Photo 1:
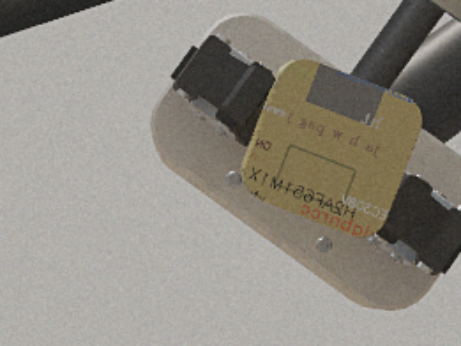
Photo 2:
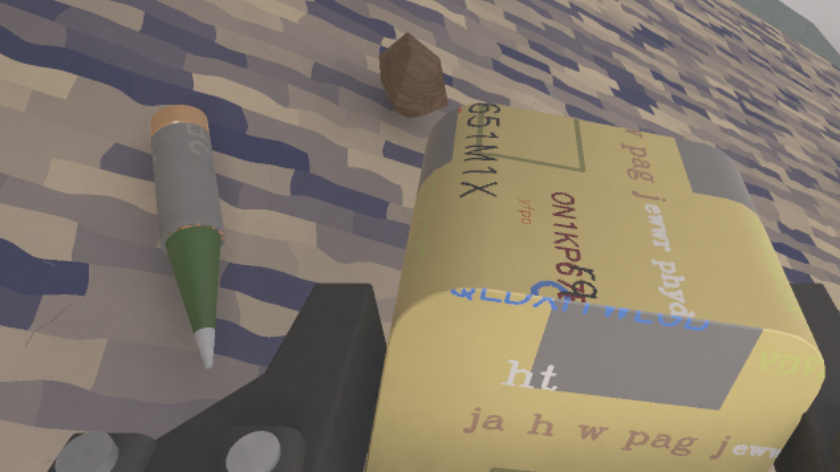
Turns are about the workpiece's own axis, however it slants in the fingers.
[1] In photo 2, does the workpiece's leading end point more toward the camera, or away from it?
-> Away
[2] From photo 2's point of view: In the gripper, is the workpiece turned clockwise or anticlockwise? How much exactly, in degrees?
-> 14° clockwise
